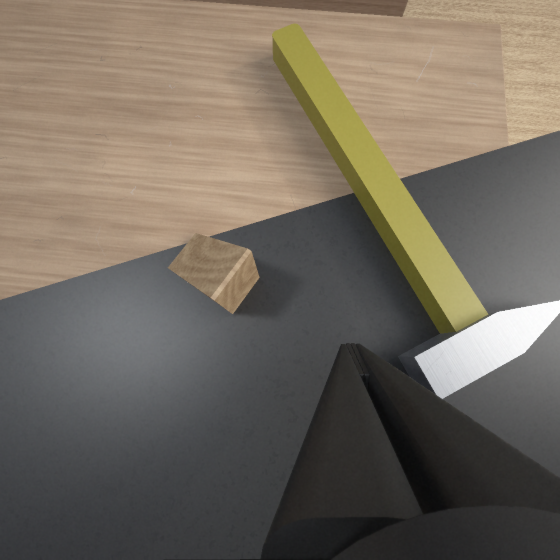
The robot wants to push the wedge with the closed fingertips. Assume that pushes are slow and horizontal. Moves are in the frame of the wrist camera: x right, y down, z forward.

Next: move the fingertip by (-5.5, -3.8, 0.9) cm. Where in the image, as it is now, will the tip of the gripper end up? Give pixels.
(223, 271)

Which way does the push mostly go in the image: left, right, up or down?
left

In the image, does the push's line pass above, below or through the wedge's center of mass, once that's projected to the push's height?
Through it

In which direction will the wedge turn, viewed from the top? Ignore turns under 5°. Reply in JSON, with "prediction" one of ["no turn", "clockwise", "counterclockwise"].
{"prediction": "no turn"}

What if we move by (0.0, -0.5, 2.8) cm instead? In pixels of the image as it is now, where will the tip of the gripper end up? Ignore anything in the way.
(337, 336)

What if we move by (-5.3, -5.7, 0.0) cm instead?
(224, 225)

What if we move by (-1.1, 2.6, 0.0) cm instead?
(323, 422)

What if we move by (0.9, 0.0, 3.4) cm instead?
(352, 343)

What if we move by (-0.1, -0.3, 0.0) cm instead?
(347, 352)
